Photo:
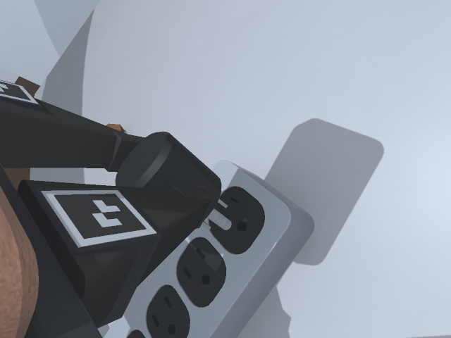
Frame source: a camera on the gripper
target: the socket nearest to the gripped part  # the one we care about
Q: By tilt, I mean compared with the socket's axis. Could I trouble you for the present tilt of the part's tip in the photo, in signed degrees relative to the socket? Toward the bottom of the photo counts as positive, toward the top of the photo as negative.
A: +17.1°

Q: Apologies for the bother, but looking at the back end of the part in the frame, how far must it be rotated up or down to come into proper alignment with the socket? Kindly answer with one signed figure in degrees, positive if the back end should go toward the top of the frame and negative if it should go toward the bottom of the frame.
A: -17.1°

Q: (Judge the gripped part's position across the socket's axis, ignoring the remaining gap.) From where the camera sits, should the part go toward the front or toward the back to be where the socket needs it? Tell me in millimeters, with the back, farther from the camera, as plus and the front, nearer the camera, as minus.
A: -2 mm

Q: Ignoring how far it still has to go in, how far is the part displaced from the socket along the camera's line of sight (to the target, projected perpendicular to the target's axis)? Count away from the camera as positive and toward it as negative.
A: +2 mm

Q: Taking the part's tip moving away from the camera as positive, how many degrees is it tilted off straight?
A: -7.3°

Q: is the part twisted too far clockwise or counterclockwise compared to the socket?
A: counterclockwise

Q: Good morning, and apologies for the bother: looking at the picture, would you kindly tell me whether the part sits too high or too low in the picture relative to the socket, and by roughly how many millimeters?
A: Too low, by 2 mm

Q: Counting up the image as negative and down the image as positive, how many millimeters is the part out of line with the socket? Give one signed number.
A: +2 mm

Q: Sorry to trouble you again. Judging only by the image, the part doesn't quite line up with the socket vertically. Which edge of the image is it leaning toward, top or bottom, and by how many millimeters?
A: Bottom, 2 mm
